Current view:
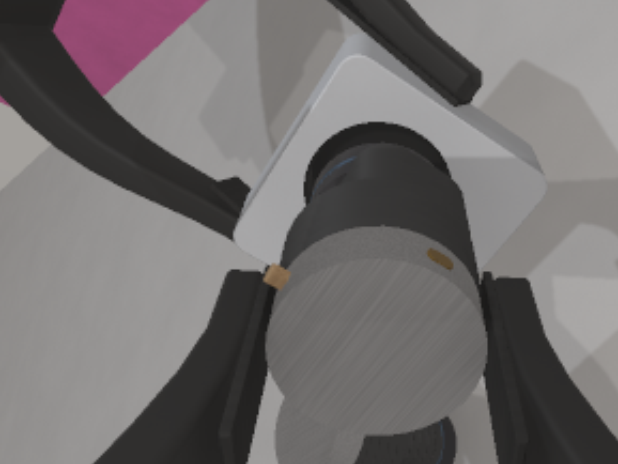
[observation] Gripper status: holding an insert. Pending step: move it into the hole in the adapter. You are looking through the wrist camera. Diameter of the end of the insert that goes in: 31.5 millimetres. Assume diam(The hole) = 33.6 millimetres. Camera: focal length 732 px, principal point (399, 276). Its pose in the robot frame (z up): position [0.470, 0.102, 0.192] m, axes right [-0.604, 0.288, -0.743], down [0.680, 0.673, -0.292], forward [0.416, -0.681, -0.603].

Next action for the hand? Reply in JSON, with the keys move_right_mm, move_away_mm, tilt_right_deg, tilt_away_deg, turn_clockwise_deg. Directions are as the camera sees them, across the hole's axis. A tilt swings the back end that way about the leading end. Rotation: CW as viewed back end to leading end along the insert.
{"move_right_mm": -0.5, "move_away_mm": 0.6, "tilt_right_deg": 0, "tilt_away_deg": 0, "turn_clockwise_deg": 0}

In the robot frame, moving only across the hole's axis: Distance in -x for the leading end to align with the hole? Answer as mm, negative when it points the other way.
-1

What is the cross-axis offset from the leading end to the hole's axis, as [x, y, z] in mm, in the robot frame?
[0.8, 0.0, 0.1]

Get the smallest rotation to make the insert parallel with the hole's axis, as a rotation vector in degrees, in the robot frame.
[0, 0, 0]

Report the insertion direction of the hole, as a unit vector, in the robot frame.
[0.00, -0.94, -0.35]
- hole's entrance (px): (378, 193)
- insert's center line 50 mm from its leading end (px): (377, 334)
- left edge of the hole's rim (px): (307, 190)
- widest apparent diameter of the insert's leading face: 130 px
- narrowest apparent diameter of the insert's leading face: 116 px
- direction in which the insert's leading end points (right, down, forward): [-0.01, -0.53, 0.85]
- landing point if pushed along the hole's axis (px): (380, 190)
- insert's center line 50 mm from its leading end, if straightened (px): (376, 334)
